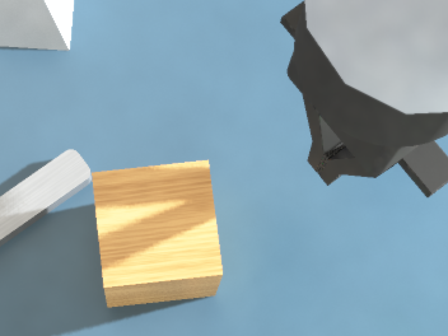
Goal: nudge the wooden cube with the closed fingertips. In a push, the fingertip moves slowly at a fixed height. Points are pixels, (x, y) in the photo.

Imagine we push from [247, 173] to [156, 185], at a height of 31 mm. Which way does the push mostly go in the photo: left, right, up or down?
left

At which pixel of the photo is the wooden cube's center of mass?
[155, 236]

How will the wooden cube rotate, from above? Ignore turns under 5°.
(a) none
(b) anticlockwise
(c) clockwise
b
